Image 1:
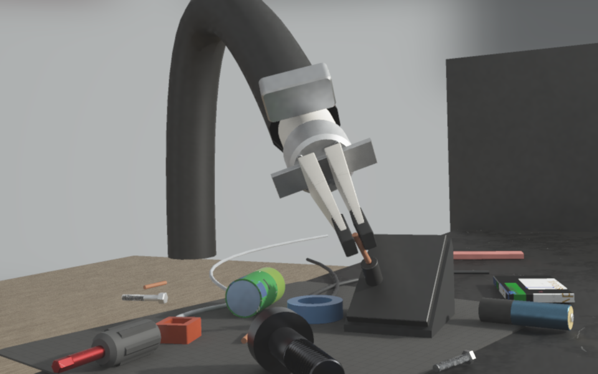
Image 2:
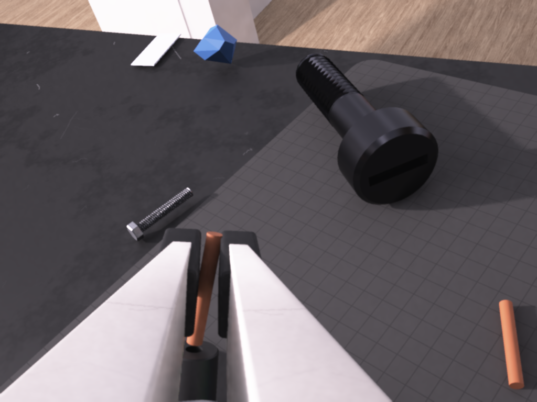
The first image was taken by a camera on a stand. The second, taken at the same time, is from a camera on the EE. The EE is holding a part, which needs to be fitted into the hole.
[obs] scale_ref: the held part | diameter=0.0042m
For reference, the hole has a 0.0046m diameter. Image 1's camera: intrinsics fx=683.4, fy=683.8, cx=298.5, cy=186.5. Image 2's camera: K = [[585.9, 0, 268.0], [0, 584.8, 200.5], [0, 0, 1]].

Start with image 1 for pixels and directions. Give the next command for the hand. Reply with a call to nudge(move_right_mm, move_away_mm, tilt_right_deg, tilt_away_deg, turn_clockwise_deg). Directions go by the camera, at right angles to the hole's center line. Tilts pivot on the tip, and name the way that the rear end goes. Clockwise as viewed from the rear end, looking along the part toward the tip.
nudge(0.0, 0.9, 7, 0, 0)
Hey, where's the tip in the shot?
(368, 261)
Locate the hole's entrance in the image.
(368, 262)
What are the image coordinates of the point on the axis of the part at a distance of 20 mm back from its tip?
(359, 244)
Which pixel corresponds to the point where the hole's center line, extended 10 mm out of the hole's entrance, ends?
(366, 253)
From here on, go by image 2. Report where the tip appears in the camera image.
(194, 342)
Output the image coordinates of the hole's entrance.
(194, 349)
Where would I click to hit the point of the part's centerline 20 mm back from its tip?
(207, 271)
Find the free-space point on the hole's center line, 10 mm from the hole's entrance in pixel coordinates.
(195, 313)
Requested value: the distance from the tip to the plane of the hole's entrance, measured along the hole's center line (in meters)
0.0015
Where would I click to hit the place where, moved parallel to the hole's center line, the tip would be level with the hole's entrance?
(194, 347)
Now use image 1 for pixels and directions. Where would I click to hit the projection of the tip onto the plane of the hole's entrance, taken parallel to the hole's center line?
(369, 263)
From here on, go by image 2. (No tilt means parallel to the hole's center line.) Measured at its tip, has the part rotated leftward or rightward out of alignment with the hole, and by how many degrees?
Leftward, 7°
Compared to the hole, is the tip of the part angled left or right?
Left.
